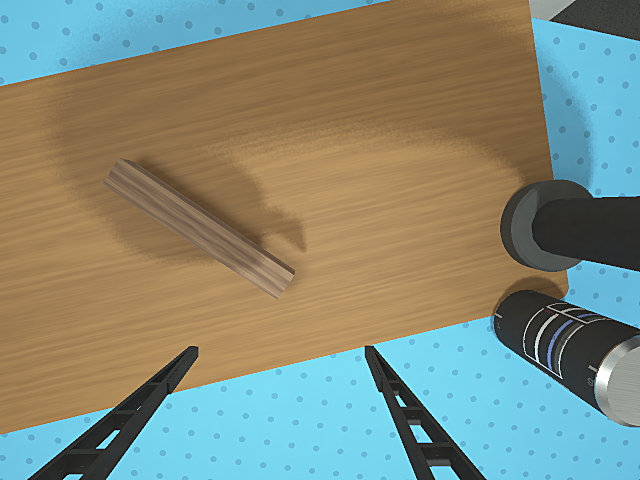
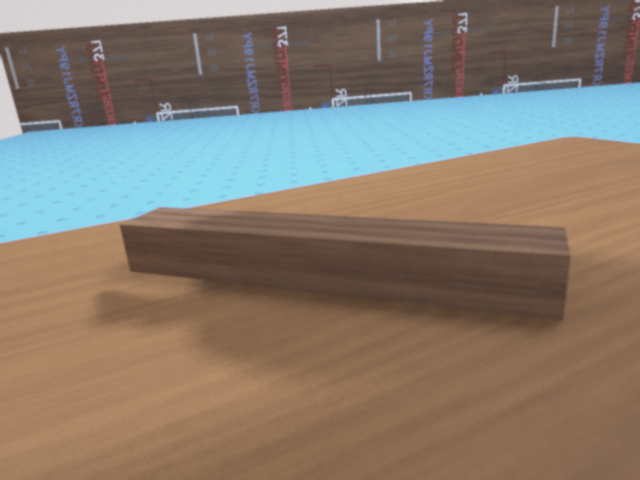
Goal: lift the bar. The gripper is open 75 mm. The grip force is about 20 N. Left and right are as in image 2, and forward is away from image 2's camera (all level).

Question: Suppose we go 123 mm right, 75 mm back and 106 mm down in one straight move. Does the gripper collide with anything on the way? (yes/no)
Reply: no
